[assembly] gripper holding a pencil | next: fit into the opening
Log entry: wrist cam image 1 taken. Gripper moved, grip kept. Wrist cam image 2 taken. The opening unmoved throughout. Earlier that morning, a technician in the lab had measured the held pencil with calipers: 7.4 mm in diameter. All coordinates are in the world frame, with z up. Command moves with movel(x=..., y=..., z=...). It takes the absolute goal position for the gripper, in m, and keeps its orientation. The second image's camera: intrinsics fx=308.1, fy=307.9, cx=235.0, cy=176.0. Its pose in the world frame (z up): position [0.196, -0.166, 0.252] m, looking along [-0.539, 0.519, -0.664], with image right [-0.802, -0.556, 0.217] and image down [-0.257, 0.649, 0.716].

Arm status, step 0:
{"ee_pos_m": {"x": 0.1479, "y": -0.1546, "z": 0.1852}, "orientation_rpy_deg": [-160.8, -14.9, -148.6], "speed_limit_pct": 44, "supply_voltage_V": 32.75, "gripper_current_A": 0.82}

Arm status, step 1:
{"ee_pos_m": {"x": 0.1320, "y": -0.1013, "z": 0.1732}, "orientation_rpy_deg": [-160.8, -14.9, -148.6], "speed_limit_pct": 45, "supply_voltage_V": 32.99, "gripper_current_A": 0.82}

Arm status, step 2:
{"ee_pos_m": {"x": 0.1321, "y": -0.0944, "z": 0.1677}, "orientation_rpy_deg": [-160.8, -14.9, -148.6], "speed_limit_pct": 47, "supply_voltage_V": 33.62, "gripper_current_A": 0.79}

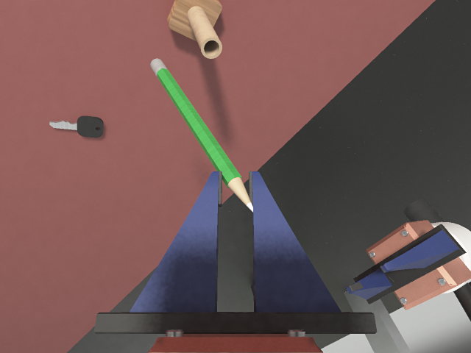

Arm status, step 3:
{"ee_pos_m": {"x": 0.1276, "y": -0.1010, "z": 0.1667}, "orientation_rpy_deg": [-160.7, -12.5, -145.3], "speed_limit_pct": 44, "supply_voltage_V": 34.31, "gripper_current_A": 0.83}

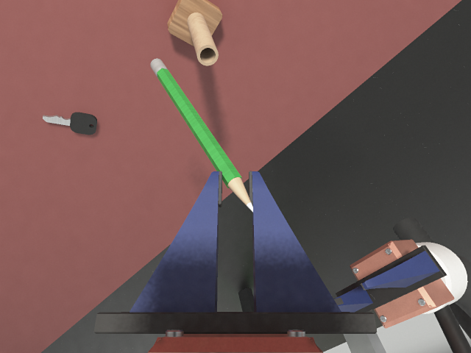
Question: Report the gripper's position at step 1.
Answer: {"x": 0.1320, "y": -0.1013, "z": 0.1732}

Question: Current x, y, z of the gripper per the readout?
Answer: {"x": 0.1276, "y": -0.1010, "z": 0.1667}

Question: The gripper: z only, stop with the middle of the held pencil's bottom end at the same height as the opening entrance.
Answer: movel(x=0.1276, y=-0.1010, z=0.1537)
